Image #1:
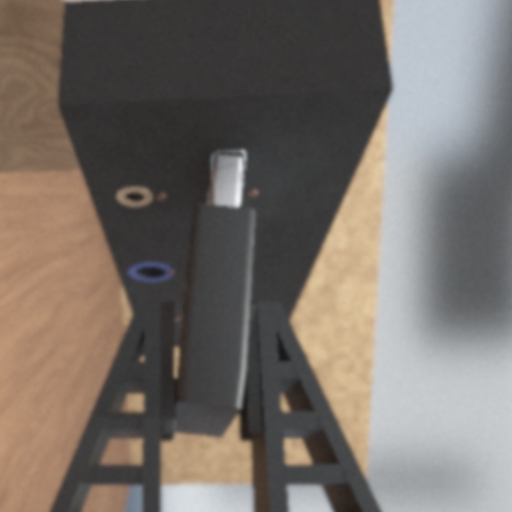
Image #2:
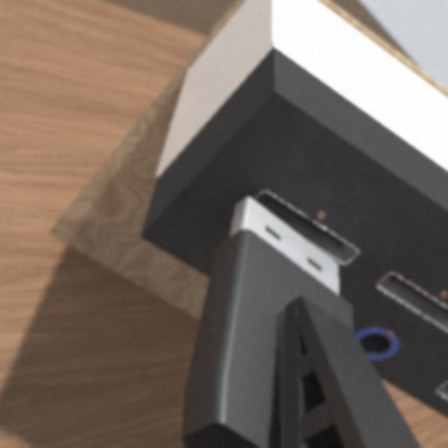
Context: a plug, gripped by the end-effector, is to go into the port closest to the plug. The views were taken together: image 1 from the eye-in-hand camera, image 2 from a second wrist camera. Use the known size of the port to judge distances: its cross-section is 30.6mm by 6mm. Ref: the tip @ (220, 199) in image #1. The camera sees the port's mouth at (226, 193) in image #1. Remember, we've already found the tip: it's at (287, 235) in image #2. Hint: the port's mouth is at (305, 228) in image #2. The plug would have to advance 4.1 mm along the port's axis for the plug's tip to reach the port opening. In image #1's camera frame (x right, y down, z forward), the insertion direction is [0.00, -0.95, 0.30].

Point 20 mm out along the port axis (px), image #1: (229, 278)
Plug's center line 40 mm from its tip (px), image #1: (205, 386)
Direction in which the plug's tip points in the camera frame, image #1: [0.10, -0.94, 0.33]
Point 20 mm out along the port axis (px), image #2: (311, 301)
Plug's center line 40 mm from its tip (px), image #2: (273, 427)
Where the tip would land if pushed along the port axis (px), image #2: (286, 222)
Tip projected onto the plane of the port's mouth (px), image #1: (219, 181)

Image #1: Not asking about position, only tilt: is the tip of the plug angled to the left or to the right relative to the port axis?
Right

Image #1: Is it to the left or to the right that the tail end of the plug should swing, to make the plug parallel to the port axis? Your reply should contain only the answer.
Right

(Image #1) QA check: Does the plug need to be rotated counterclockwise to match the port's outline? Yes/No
Yes

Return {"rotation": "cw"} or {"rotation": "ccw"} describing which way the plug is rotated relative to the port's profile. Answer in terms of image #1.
{"rotation": "cw"}

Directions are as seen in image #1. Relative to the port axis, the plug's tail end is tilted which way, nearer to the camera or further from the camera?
Nearer

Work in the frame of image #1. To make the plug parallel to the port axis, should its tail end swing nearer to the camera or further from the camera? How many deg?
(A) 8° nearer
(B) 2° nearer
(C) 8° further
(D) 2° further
D

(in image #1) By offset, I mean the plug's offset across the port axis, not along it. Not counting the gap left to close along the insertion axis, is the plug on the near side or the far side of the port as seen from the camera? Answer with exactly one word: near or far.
near

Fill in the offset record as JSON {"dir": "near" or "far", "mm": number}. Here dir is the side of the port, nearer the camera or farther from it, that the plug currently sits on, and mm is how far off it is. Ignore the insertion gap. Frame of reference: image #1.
{"dir": "near", "mm": 5}
